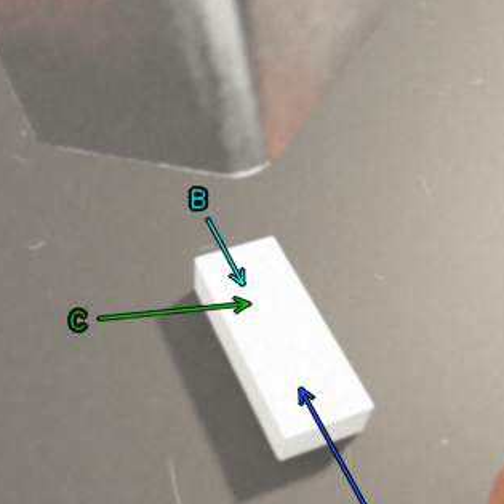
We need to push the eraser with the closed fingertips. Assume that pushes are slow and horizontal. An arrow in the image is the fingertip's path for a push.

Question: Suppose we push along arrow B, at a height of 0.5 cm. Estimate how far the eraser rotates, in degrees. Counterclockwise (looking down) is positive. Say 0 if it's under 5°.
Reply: 0

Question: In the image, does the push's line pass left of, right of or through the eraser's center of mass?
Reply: Through it

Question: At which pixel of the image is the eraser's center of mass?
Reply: [275, 341]

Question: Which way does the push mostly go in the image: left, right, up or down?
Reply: down

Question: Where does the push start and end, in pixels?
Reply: From [207, 219] to [242, 284]
